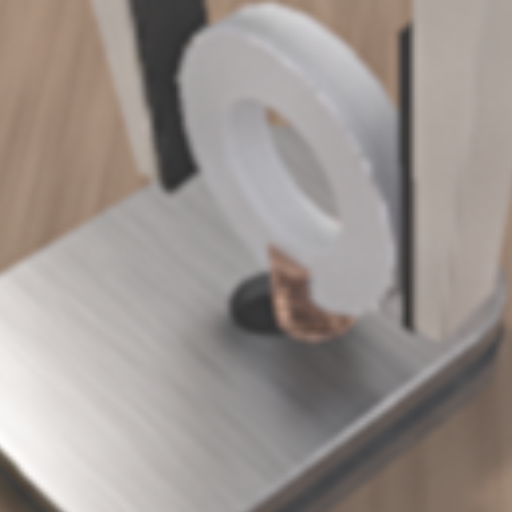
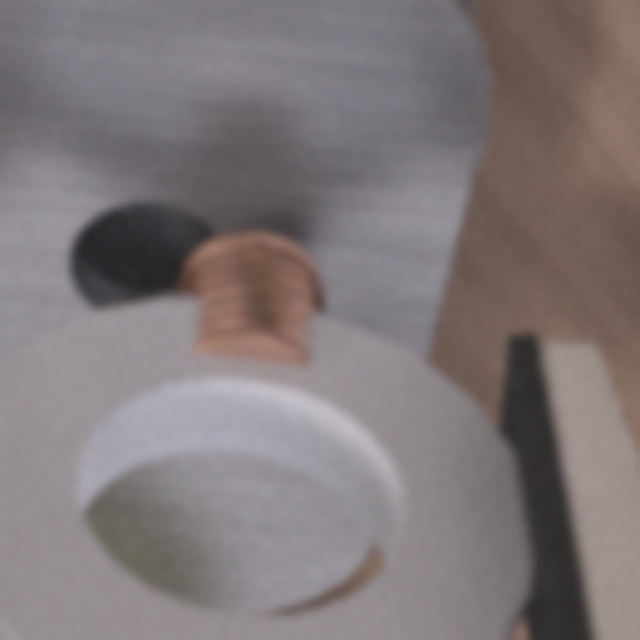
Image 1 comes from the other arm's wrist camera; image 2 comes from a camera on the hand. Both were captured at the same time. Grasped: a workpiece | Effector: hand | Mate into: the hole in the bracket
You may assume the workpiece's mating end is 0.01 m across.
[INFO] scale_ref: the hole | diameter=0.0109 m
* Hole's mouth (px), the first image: (272, 303)
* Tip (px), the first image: (318, 312)
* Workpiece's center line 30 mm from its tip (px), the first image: (294, 106)
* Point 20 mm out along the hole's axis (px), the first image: (260, 180)
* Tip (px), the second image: (252, 287)
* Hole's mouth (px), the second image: (147, 265)
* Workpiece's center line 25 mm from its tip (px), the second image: (233, 561)
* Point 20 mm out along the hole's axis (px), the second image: (138, 473)
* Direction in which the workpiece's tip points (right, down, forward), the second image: [0.04, -0.66, 0.75]
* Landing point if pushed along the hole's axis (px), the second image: (251, 260)
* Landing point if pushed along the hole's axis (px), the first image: (319, 328)

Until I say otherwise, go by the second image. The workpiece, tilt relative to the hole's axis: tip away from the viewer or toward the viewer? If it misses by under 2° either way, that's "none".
none

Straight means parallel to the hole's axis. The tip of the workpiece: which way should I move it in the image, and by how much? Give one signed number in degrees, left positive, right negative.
3°

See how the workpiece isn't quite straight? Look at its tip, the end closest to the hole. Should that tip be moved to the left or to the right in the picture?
Left
